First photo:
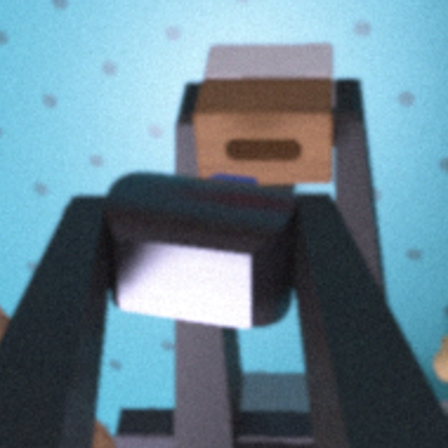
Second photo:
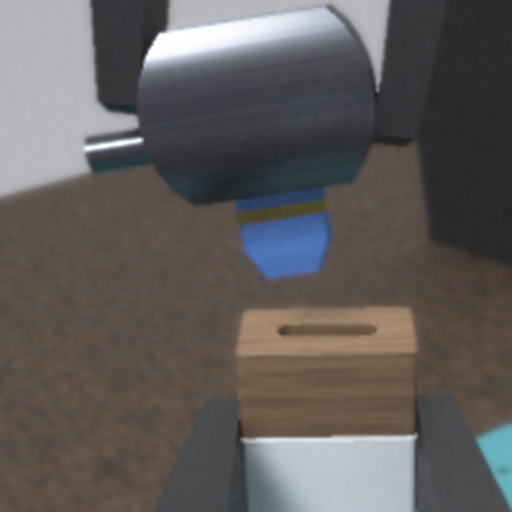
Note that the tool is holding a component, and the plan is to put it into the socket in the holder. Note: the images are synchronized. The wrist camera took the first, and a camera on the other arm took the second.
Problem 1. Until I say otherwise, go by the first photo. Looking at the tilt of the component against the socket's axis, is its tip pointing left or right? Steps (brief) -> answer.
Tip at (235, 179)
30 mm back along its center line: (188, 272)
If it were straight, that would be at (218, 294)
The difference has a component of 32.0 px left
At about 6.67 px/mm, that's 32.0 / 6.67 = 4.8 mm
Its tail end leans asin(4.8 / 30) = 9° that way, so its tip points right
Answer: right
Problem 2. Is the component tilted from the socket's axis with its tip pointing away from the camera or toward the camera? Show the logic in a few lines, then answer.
If it were straight, the component would be seen about 36° from end-on
It's seen about 31° from end-on
Its tail end leans 36 - 31 = 5° toward the camera, so its tip points away from the camera
Answer: away
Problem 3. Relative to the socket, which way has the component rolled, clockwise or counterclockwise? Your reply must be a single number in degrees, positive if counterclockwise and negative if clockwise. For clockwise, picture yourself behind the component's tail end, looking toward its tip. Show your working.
Across its tip, its midline runs from (213, 177) to (256, 182)
Matched to the socket, that would run from (214, 177) to (256, 181)
So it's rolled about 2° clockwise
Answer: -2
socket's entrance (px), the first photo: (263, 150)
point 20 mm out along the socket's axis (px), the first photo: (255, 217)
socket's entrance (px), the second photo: (327, 328)
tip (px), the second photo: (293, 272)
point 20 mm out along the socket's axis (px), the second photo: (324, 187)
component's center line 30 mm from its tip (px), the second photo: (252, 42)
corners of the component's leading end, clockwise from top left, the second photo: (266, 274), (321, 266), (321, 270), (264, 278)
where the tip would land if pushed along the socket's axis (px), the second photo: (295, 330)
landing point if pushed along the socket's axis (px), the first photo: (239, 152)
